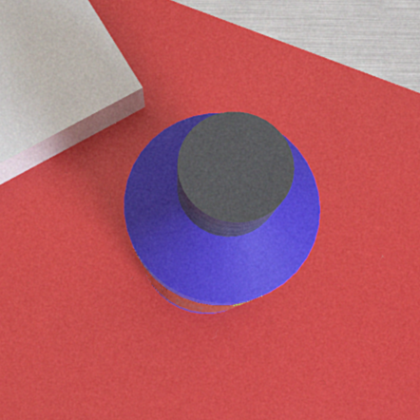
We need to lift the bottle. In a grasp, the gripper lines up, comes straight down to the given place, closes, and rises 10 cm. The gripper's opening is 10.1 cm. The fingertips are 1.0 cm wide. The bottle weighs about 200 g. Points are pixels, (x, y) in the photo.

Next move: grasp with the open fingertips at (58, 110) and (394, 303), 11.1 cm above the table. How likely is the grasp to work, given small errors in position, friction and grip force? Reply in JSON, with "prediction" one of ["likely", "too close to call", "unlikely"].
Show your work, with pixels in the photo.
Way in: clear.
The fingers overlap it by 1.3 cm from their tips.
Width at the pads: 2.7 cm
Once gripped, the pads press on it about 10° from head-on.
Weight: about 200 g
Center of mass: (213, 226), 0.7 cm horizontally from the middle of where it's gripped
The pads can hold that.
Answer: {"prediction": "likely"}
